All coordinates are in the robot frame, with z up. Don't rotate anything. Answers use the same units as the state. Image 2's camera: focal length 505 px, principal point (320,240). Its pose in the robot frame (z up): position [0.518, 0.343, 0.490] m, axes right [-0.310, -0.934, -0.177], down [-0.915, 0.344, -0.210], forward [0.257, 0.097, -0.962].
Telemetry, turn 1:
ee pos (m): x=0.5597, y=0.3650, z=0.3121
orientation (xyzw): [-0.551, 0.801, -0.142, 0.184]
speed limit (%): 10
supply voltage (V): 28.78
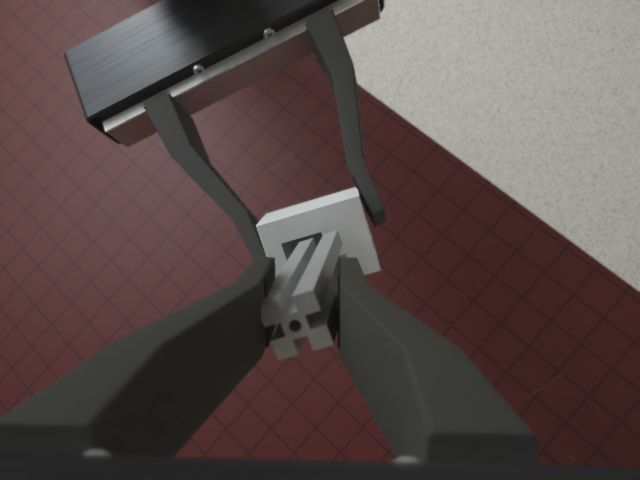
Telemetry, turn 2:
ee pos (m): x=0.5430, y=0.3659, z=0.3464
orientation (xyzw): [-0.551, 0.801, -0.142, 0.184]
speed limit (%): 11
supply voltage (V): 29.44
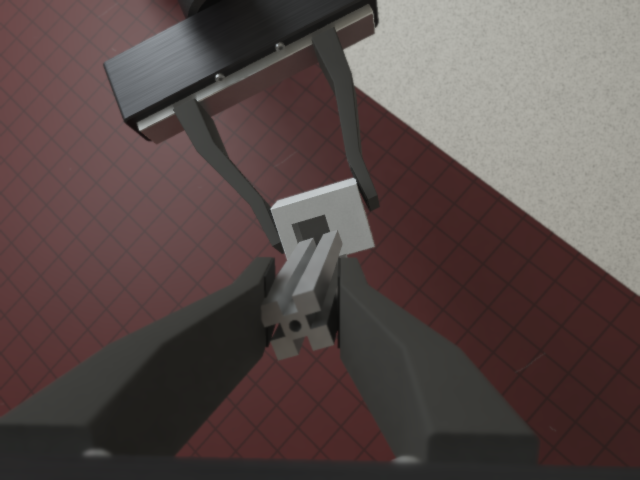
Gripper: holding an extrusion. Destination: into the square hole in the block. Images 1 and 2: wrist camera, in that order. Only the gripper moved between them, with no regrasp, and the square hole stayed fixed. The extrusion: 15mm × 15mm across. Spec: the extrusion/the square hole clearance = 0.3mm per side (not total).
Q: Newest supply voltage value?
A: 29.44 V

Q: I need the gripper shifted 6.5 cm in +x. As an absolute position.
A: x=0.6080, y=0.3659, z=0.3464
